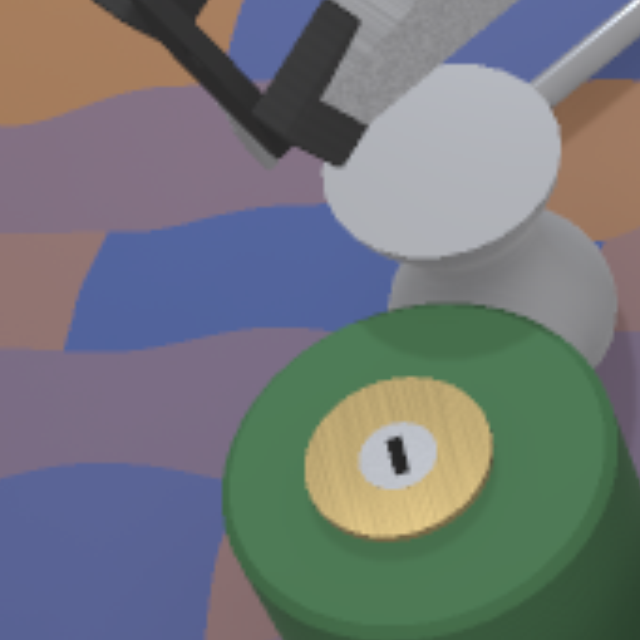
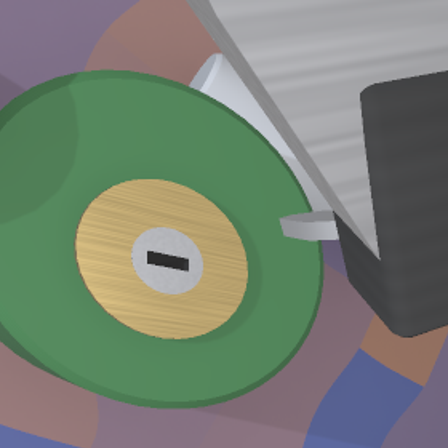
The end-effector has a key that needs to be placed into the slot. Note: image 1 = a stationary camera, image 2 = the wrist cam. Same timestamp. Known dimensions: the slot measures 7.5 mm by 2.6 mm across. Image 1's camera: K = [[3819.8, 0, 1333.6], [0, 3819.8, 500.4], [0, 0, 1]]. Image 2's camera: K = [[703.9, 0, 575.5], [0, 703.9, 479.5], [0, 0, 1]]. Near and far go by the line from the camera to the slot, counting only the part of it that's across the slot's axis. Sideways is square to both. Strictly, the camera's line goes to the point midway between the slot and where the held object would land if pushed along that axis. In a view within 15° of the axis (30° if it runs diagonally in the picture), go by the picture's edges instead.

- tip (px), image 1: [261, 155]
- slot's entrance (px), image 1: [398, 455]
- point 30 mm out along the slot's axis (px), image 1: [350, 355]
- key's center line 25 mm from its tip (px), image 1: [233, 106]
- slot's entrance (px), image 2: [168, 261]
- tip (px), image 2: [287, 225]
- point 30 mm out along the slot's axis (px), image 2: [218, 254]
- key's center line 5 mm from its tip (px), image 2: [319, 225]
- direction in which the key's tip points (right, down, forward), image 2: [-0.91, -0.14, 0.39]
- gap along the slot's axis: 75 mm
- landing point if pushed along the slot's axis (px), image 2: [132, 254]
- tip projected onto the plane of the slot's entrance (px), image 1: [389, 425]

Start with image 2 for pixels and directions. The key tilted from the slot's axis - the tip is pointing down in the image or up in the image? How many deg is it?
2.1° up

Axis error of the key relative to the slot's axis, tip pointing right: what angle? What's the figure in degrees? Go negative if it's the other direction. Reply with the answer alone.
-21.8

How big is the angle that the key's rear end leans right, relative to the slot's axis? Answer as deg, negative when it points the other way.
21.8

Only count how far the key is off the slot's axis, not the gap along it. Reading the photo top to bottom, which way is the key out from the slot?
Toward the top

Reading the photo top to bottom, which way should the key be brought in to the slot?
Toward the bottom

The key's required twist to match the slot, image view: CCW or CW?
CW

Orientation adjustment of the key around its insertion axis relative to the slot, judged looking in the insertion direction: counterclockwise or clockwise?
clockwise

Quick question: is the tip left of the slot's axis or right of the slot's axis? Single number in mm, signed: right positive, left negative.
-6

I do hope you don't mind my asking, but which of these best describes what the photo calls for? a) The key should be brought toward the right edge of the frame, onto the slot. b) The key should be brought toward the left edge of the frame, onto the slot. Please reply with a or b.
a
